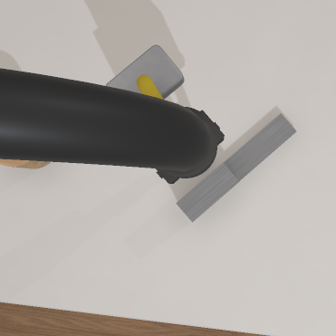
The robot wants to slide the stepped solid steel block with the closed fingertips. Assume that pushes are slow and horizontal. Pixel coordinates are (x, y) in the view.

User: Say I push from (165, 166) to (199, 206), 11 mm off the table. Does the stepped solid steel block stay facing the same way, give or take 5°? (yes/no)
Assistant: no
